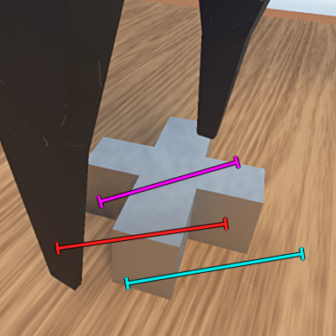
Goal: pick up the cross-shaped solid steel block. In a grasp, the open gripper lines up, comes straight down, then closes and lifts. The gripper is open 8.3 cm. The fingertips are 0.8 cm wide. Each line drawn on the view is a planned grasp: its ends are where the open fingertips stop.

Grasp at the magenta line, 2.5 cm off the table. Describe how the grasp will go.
It's held firmly, and lifts cleanly.
